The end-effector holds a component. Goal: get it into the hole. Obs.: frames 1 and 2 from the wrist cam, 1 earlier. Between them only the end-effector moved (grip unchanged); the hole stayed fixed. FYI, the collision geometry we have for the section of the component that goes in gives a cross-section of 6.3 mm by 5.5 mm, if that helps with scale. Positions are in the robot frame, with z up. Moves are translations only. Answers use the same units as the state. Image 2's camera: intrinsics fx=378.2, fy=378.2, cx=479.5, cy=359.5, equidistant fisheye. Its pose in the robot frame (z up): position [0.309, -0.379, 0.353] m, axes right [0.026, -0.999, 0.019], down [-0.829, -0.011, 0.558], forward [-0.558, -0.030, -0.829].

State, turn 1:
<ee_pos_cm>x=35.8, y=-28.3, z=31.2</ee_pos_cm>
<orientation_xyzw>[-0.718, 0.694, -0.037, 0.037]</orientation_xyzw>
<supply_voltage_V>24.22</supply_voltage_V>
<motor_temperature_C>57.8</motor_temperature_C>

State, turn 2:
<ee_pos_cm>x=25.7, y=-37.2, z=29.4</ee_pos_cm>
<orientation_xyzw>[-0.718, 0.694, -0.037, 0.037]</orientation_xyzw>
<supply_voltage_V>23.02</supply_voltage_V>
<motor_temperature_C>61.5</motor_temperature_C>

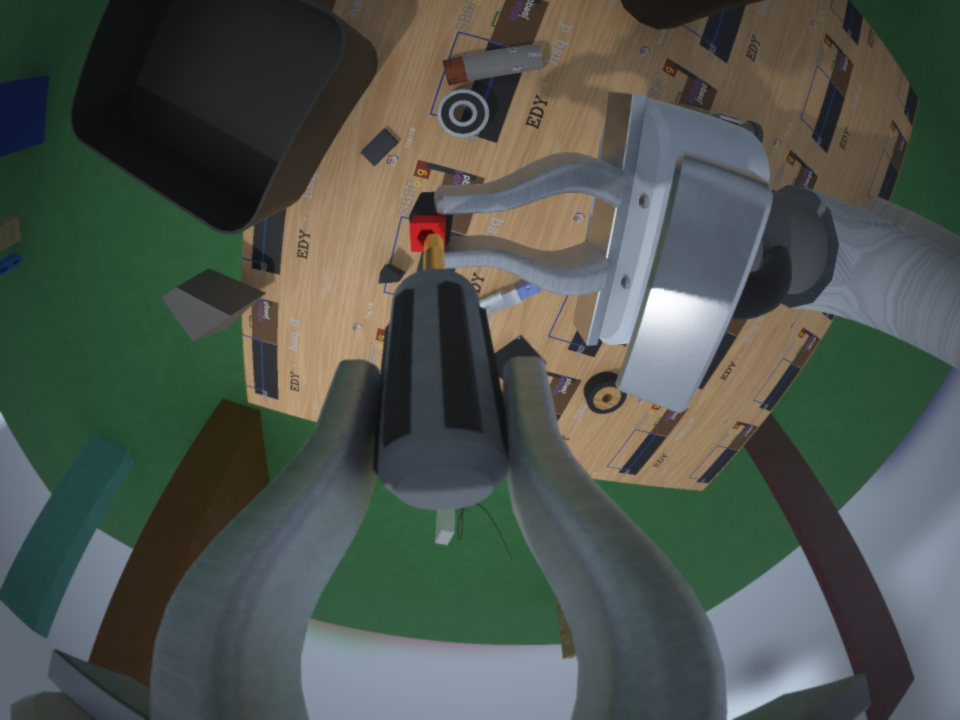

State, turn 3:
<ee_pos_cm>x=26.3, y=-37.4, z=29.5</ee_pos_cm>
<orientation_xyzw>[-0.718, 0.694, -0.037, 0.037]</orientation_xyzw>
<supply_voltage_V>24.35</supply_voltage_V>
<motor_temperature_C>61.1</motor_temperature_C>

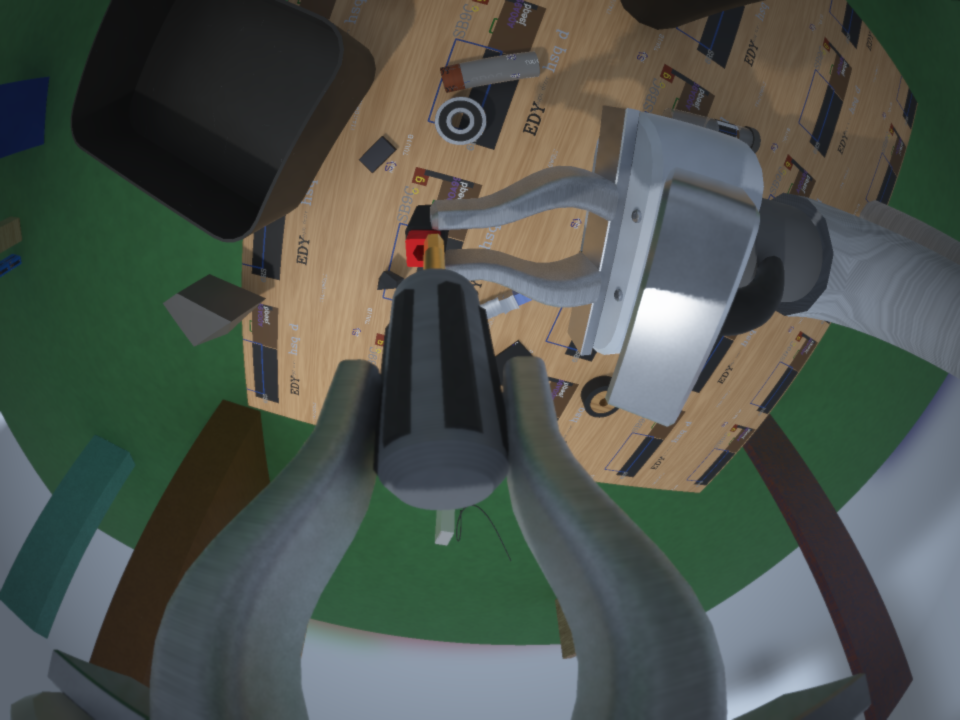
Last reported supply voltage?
24.35 V
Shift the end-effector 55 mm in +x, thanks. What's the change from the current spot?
x=5.5, y=0.0, z=0.0
